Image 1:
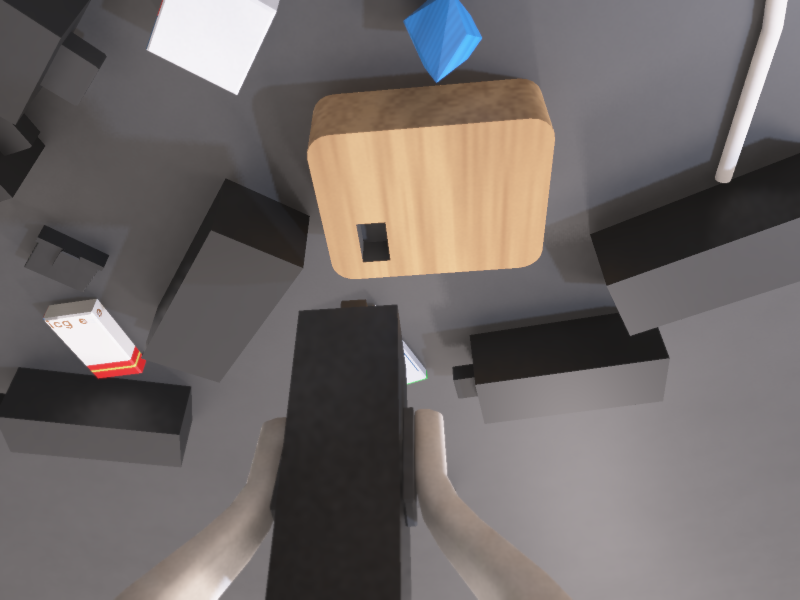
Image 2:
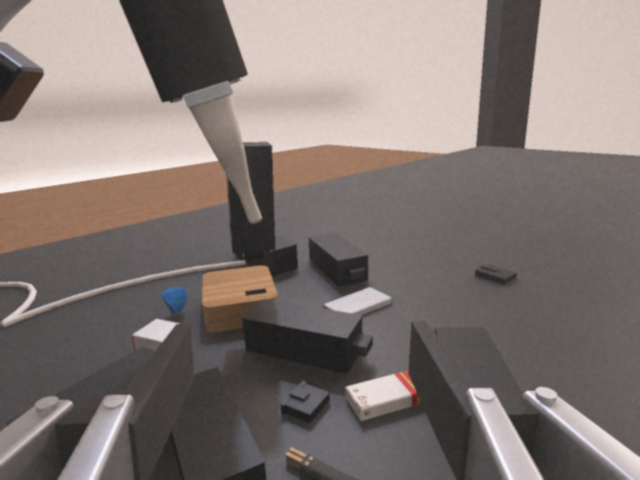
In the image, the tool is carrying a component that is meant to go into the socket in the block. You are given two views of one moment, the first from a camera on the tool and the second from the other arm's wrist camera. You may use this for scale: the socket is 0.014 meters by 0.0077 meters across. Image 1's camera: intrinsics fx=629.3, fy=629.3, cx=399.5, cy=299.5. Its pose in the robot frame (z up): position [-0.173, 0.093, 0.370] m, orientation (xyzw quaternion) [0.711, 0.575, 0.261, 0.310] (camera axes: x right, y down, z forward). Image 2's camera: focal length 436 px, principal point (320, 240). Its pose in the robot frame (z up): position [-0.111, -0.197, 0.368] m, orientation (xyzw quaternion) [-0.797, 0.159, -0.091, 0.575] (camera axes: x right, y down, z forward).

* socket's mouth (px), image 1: (373, 242)
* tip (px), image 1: (357, 315)
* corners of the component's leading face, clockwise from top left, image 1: (341, 300), (365, 299), (371, 329), (348, 330)
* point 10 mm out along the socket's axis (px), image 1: (373, 269)
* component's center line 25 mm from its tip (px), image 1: (353, 405)
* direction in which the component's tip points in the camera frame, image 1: [-0.01, -0.77, 0.64]
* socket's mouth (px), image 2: (255, 292)
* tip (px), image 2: (253, 258)
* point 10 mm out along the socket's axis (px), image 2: (254, 278)
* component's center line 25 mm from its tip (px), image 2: (251, 220)
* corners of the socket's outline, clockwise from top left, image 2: (244, 291), (265, 288), (267, 292), (245, 295)
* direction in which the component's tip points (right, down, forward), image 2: [0.00, 0.95, 0.32]
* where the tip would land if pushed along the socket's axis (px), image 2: (256, 294)
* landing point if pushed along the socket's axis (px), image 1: (360, 244)

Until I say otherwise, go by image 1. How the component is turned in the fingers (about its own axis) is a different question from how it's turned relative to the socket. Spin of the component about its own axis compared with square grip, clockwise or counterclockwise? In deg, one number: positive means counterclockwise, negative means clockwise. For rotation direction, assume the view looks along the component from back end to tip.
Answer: 0

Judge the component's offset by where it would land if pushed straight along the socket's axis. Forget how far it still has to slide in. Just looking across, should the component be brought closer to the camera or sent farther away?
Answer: closer

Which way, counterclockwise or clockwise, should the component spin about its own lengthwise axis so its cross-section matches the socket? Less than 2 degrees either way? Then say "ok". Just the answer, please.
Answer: ok

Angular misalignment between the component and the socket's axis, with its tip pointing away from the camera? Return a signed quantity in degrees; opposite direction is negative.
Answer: -2

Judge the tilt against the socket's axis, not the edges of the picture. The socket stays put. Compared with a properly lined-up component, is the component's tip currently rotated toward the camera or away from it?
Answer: The tip is rotated 2° toward the camera.

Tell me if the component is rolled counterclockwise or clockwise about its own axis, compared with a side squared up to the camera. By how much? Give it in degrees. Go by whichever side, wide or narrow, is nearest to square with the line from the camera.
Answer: 9 degrees counterclockwise

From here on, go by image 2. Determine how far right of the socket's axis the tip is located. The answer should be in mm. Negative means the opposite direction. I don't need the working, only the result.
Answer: 0
